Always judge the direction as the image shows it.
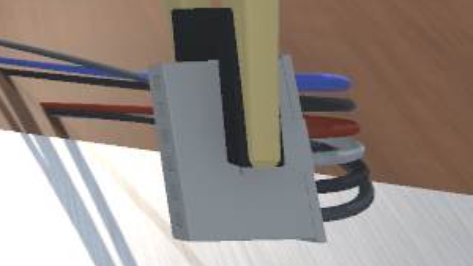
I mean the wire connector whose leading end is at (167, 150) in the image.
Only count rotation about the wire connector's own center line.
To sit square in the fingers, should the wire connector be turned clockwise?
yes
